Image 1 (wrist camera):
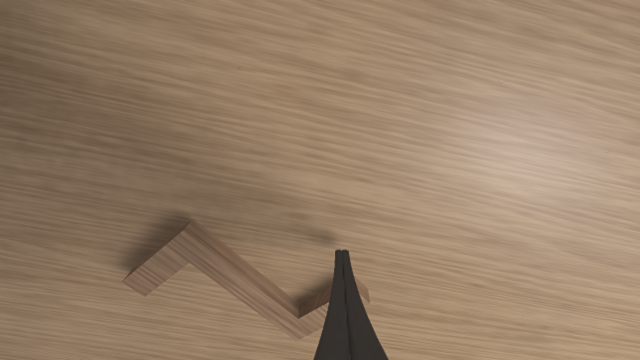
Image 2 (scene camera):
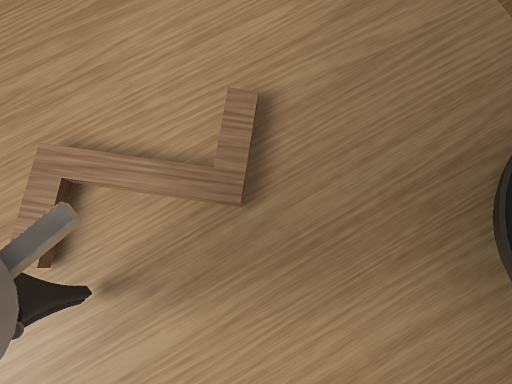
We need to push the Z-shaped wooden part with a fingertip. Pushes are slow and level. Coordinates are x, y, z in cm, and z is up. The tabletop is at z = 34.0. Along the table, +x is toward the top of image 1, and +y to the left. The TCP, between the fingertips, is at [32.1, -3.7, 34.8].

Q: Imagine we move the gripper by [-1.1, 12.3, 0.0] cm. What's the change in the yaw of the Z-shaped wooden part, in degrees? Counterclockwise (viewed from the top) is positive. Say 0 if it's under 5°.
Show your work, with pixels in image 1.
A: The push goes from [341, 252] to [165, 262].
In image 1, it goes mostly left.
The center of mass is at [249, 285].
The push's line passes above the center of mass.
Pushing left, above the center of mass, turns it counterclockwise.
Answer: 22
